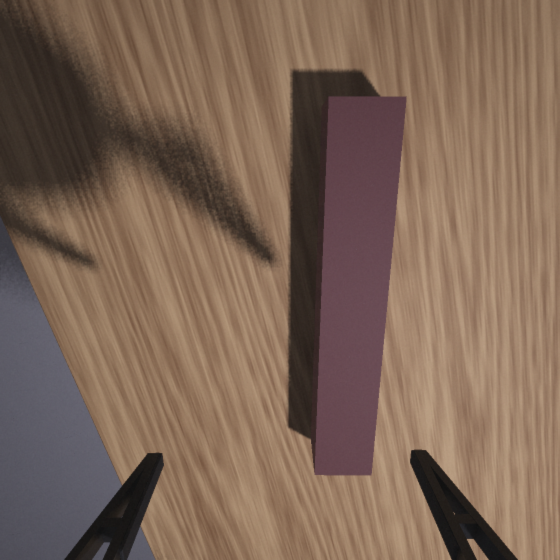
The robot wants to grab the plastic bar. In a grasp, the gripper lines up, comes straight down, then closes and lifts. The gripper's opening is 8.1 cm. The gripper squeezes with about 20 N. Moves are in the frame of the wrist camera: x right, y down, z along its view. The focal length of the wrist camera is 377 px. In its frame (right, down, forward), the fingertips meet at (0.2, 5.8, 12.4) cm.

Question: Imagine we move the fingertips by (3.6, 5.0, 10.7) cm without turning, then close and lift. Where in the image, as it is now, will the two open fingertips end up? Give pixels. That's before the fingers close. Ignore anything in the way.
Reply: (275, 458) and (408, 457)

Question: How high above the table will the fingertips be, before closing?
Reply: 0.6 cm

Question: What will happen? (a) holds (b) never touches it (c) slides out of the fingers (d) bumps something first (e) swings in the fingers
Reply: b

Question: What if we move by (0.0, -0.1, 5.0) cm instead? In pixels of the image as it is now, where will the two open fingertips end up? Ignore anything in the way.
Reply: (196, 405) and (372, 403)

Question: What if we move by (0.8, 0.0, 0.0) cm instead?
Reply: (186, 458) and (433, 456)

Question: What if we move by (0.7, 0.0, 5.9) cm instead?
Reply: (215, 401) and (382, 399)

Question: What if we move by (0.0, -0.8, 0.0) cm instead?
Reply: (163, 435) and (410, 432)
